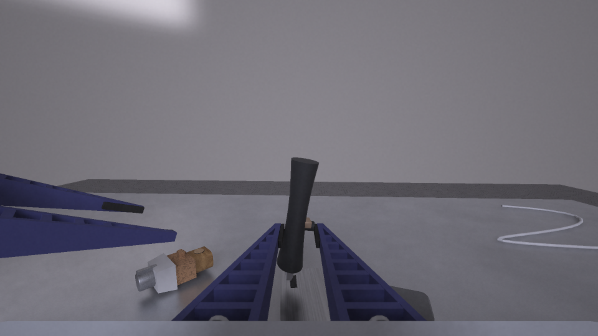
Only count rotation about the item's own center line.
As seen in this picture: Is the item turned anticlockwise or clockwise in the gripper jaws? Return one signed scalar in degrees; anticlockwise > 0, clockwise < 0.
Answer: +9
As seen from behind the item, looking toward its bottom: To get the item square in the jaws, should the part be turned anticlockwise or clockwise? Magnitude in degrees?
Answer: clockwise, 9 degrees
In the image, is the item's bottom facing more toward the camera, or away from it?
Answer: away
